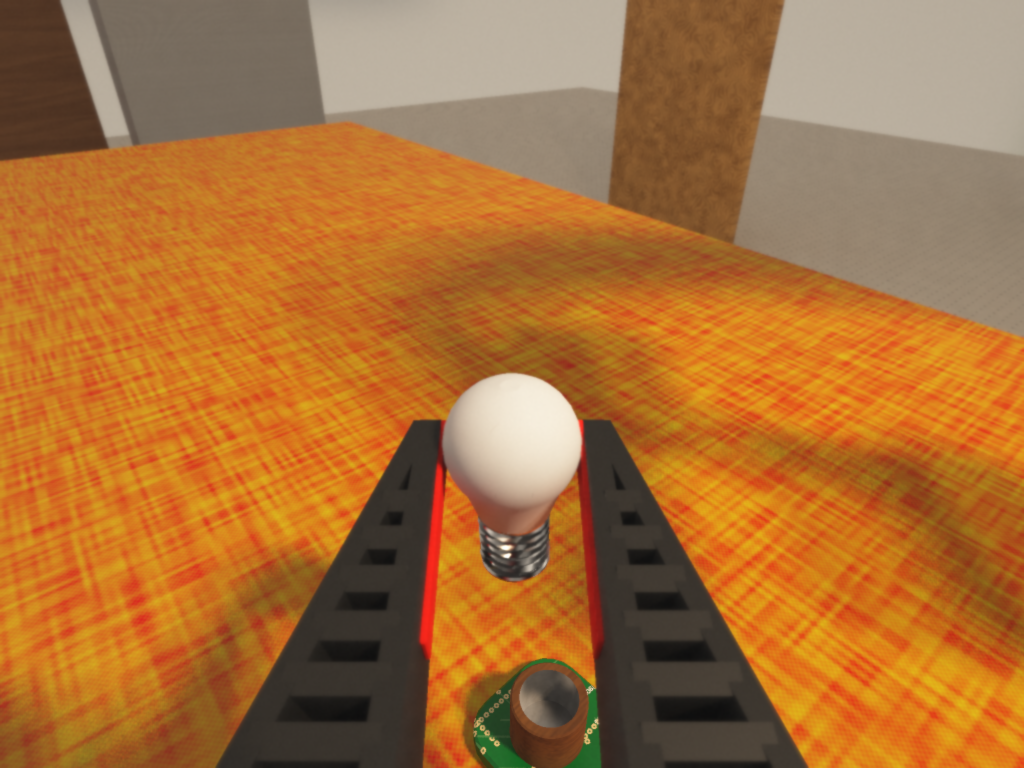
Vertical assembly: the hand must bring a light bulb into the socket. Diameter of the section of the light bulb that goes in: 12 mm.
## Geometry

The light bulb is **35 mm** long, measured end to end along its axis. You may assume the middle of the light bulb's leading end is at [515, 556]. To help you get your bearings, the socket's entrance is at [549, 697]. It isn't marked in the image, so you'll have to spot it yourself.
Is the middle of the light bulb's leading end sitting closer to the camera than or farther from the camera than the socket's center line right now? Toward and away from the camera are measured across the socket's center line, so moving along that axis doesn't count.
Closer

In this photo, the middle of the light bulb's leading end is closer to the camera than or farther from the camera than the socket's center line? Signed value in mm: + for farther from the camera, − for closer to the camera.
-1

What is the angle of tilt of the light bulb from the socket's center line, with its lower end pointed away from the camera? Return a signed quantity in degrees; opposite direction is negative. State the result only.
1.1

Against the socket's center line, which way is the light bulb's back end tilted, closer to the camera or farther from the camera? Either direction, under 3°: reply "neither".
neither

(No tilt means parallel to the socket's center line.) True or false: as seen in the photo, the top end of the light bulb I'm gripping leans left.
True

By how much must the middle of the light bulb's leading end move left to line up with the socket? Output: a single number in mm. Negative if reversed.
-8
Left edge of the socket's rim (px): [519, 695]
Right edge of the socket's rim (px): [579, 699]
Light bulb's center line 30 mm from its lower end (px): [511, 416]
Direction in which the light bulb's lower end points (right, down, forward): [0.02, 0.83, 0.55]
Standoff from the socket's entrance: 44 mm
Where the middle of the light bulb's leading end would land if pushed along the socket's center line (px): [512, 701]
